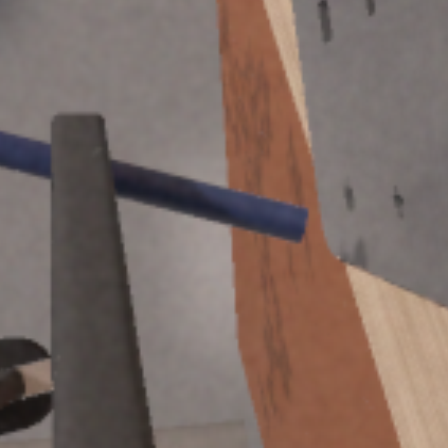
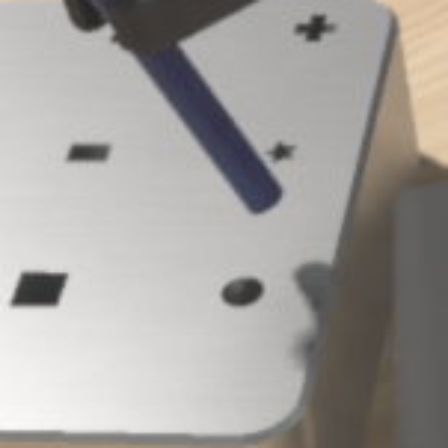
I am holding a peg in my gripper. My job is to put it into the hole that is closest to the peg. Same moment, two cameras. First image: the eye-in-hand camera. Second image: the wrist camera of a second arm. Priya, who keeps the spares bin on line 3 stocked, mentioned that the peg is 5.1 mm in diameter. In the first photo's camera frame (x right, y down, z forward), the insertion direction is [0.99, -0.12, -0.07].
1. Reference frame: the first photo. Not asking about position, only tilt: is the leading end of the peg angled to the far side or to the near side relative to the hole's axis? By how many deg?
0 degrees

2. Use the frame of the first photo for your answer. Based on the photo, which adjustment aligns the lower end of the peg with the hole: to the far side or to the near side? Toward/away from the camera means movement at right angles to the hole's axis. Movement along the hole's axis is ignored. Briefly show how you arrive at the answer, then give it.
The first photo: leading end at (302, 225), hole at (349, 196)
The second photo: leading end at (265, 199), hole at (242, 291)
Let g be the gap along the axis, d the offset away from the first photo's camera, and s the offset downward in the first photo
s ≈ 3.4 mm
In the first photo it looks 6.8 mm out along the axis: 0.98 g + 0.21 d = 6.8
In the second photo it looks 10.3 mm out along the axis: 0.74 g - 0.64 d - 0.18 s = 10.3
Solving: g = 8.5 mm, d = -7.2 mm
So: Far side

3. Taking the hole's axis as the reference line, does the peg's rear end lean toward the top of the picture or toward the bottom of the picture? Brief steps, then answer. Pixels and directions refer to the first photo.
Leading end at (302, 225)
30 mm back along its center line: (95, 173)
If it were straight, that would be at (90, 249)
The difference has a component of 75.4 px toward the top of the picture
At about 7.08 px/mm, that's 75.4 / 7.08 = 10.6 mm
Its rear end leans asin(10.6 / 30) = 21° that way, so its leading end points toward the bottom of the picture
So: Up

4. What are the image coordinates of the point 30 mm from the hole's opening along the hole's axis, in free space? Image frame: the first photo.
(146, 219)

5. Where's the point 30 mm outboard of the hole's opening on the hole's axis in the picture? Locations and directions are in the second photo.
(197, 100)

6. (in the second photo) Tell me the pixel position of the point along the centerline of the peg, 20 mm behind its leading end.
(179, 82)

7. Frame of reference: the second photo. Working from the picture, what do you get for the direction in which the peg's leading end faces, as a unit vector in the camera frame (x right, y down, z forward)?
[0.48, 0.66, 0.58]

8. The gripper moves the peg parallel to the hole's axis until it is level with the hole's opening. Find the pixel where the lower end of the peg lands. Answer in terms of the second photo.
(276, 250)

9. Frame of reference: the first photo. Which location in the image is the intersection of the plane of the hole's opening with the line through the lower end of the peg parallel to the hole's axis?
(364, 218)

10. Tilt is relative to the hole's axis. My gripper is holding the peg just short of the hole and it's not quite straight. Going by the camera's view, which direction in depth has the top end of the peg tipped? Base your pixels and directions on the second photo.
Away from the camera

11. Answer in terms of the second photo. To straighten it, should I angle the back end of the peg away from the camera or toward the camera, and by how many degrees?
Toward the camera, 6 degrees
